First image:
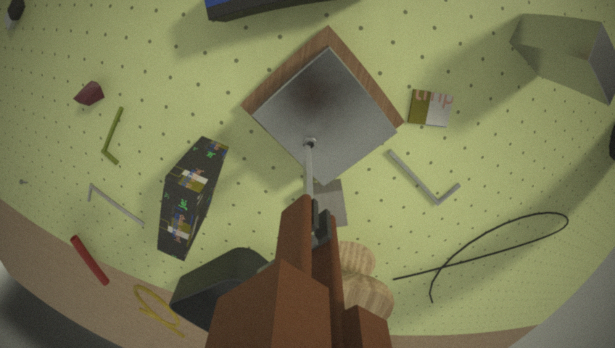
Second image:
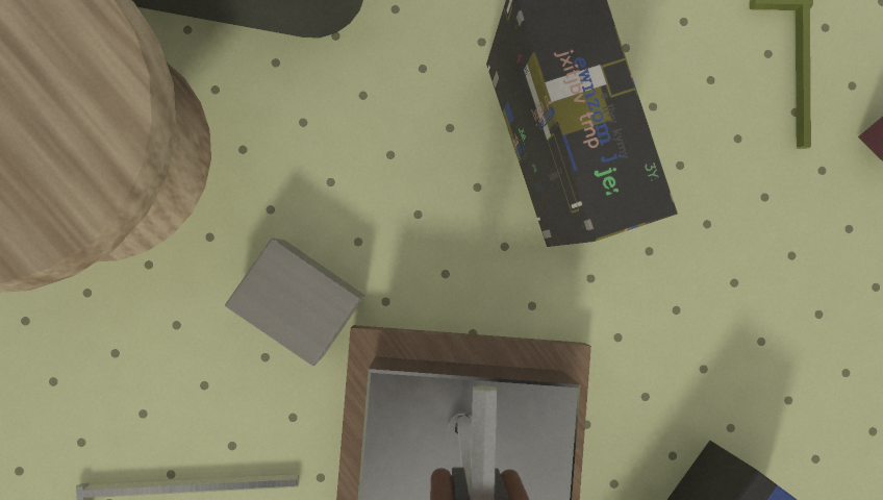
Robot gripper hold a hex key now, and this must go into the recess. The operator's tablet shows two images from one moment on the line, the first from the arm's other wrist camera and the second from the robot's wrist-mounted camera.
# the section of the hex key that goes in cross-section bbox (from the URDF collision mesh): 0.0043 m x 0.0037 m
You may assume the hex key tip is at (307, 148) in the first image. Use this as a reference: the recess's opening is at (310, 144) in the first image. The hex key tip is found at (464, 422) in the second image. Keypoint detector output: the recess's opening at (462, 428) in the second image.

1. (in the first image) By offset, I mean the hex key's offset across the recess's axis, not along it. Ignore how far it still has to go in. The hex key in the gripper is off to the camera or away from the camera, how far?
Away from the camera, 1.3 mm.

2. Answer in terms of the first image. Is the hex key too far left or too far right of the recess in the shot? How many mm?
Left, 1.7 mm

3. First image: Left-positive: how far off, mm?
1.7 mm

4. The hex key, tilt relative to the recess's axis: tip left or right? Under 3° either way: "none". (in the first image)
none

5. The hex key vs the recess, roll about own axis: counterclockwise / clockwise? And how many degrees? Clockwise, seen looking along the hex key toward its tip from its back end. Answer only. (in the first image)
3° counterclockwise
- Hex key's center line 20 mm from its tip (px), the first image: (307, 165)
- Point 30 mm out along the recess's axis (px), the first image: (310, 171)
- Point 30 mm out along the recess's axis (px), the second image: (470, 464)
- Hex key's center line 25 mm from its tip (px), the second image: (468, 451)
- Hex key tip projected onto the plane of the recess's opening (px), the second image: (463, 420)
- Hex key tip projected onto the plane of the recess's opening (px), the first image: (307, 146)
